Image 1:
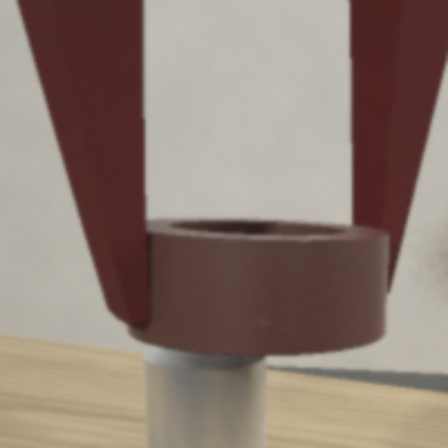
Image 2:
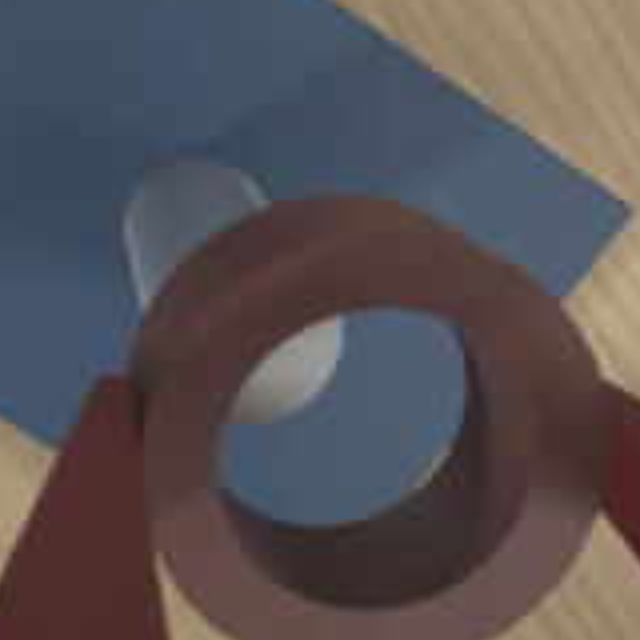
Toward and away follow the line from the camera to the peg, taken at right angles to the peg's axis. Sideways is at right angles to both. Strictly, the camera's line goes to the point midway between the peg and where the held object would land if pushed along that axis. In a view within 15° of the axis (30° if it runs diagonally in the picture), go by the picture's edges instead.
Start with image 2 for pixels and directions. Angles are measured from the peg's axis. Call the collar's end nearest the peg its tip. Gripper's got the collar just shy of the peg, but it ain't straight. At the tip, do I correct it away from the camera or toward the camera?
Toward
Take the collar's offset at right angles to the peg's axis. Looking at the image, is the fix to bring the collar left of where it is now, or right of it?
The fix is to bring it left.
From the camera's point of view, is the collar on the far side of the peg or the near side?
The far side
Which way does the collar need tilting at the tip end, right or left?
Right
